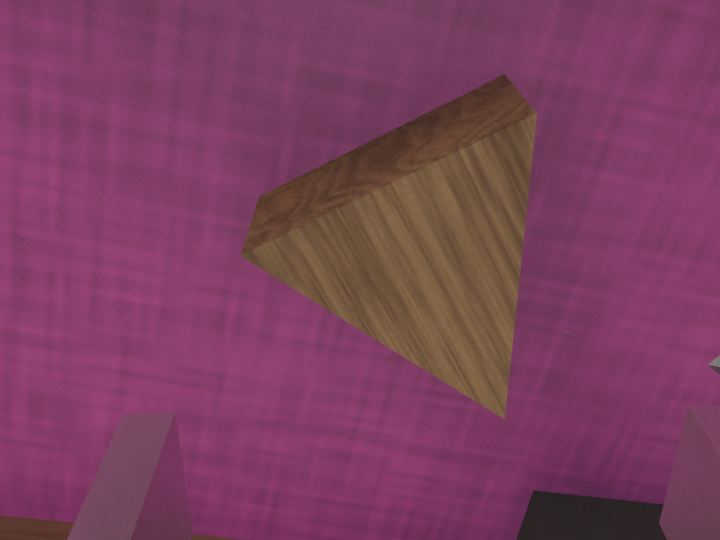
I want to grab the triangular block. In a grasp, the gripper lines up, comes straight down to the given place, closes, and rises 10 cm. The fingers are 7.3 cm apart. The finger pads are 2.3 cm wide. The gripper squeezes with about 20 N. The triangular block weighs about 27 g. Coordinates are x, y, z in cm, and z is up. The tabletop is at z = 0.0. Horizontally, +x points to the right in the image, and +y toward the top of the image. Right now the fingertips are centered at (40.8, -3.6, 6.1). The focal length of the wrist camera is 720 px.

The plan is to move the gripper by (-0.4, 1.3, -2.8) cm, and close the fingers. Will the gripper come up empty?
Yes
